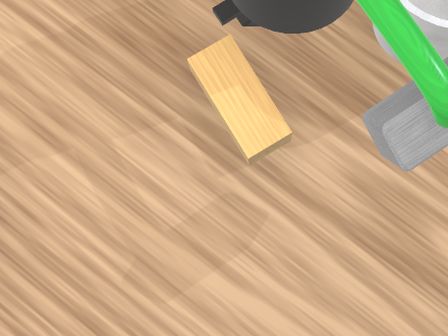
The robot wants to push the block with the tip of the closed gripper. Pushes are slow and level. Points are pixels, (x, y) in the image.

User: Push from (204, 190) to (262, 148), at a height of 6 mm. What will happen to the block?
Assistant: It slides, and turns counterclockwise by about 30° (seen from above).
